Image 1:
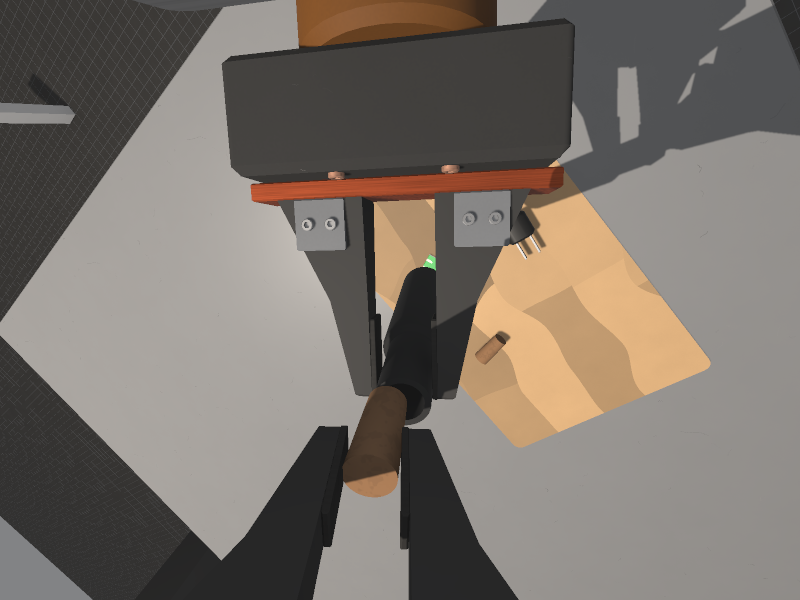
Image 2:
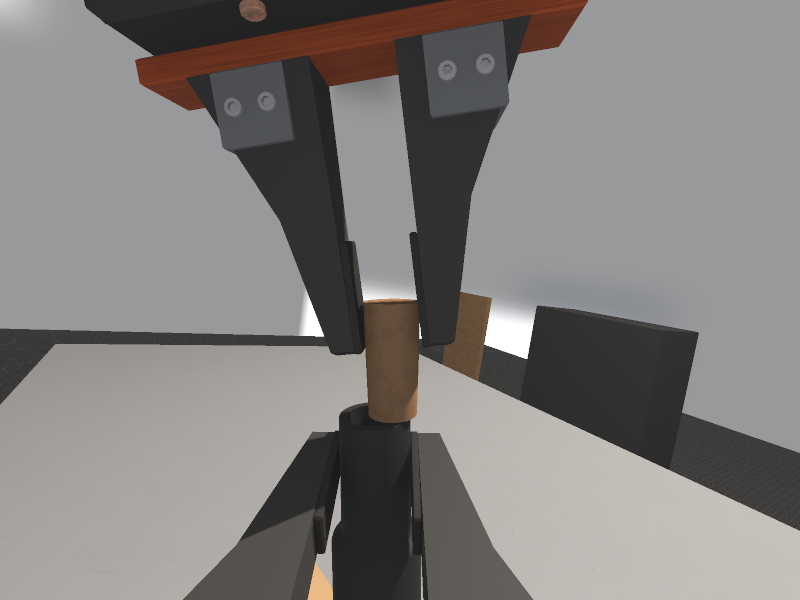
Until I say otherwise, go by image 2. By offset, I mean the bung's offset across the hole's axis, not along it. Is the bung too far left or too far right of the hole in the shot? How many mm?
Right, 4.9 mm

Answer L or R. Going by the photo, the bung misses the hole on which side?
R

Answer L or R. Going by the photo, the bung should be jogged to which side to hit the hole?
L
